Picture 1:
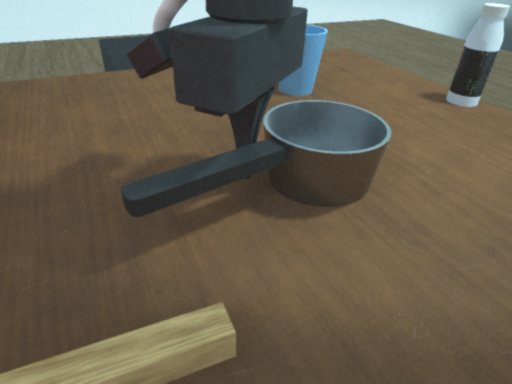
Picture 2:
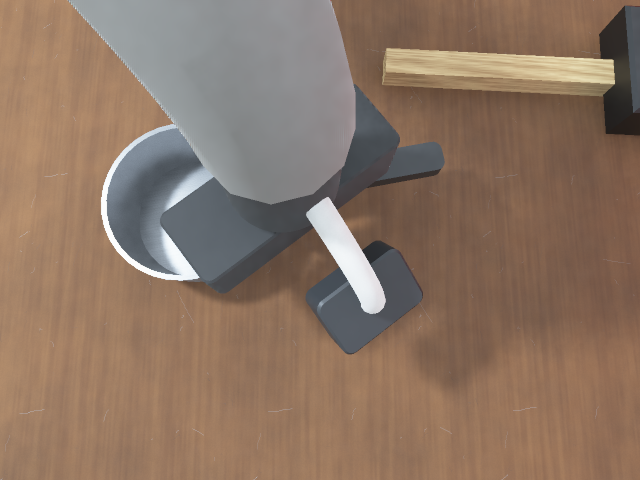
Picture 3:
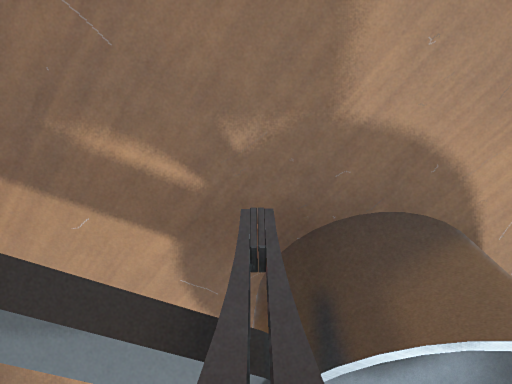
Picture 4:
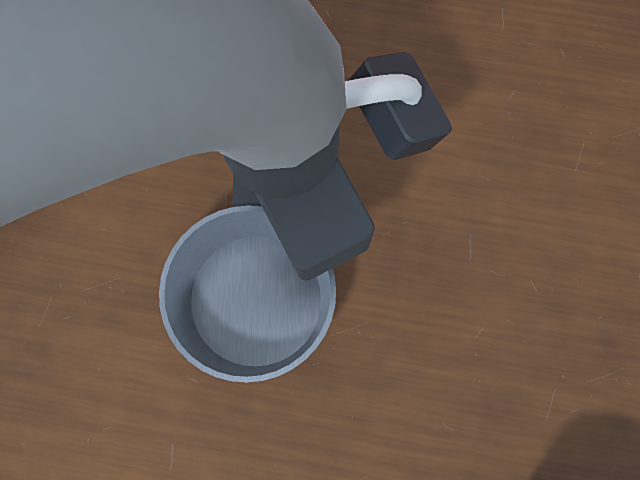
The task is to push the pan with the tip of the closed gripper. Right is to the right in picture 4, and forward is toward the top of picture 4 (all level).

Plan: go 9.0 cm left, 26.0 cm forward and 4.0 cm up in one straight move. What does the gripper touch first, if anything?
The pan
